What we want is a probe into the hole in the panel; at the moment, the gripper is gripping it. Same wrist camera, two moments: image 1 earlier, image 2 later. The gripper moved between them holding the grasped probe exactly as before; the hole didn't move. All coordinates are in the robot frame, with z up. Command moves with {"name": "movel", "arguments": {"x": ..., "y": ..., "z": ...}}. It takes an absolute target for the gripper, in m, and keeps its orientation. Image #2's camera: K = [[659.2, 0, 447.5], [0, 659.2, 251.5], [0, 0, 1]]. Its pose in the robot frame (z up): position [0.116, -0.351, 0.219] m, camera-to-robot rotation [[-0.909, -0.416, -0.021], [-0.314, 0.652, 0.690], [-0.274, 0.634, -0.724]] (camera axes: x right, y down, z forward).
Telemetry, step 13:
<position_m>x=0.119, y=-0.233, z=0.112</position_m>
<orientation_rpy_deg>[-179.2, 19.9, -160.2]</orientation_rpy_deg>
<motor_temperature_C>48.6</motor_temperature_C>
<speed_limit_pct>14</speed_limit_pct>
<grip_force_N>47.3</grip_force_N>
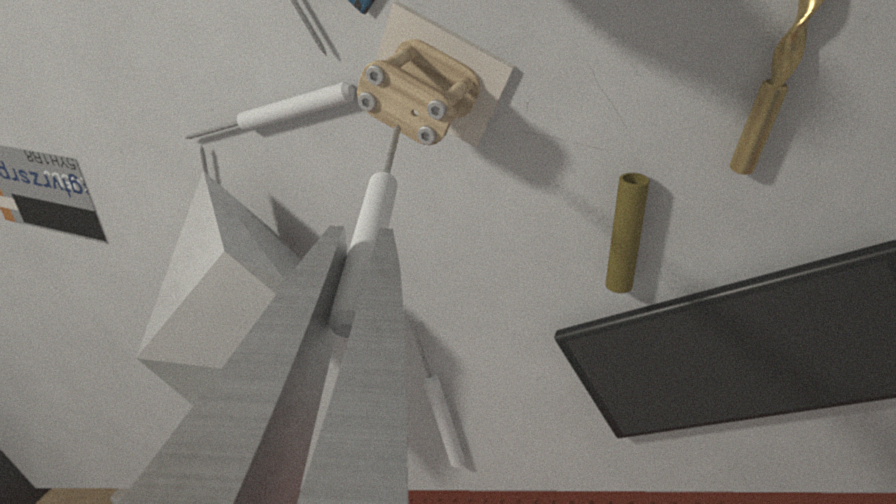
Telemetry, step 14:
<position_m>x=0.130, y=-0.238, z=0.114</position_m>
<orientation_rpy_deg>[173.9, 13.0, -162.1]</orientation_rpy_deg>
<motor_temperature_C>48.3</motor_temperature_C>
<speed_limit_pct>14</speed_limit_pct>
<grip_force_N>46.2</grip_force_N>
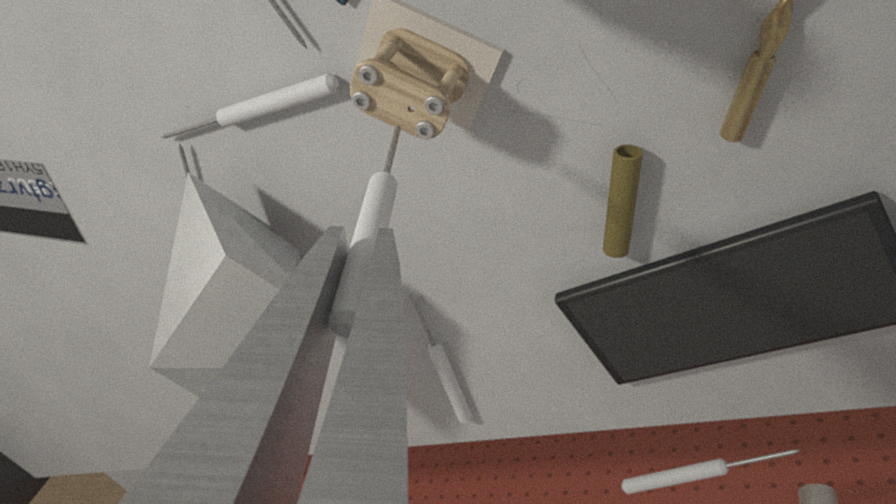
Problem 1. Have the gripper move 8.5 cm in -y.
{"name": "movel", "arguments": {"x": 0.130, "y": -0.323, "z": 0.114}}
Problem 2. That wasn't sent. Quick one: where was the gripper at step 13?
x=0.119, y=-0.233, z=0.112
